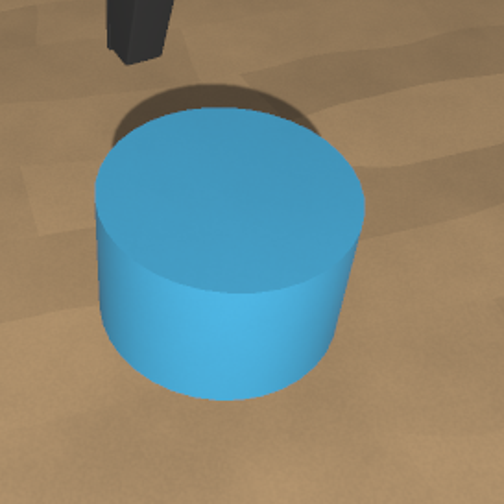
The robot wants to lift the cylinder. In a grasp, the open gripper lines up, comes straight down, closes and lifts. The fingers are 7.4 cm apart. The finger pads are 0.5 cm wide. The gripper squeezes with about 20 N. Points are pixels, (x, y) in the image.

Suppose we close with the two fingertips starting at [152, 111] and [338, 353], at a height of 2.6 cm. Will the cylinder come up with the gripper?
Yes.
